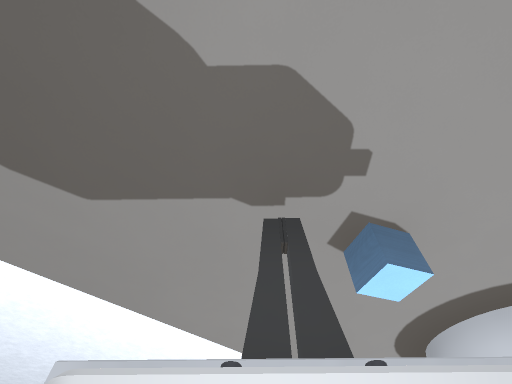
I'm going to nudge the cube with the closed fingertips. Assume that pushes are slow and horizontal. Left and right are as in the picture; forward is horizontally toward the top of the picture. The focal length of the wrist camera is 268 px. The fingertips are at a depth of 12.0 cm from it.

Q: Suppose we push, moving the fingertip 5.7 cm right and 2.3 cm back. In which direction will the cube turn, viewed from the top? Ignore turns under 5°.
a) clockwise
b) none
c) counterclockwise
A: a

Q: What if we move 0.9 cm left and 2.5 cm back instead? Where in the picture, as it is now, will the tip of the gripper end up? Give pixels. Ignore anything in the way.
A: [261, 257]

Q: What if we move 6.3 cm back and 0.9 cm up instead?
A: [275, 313]
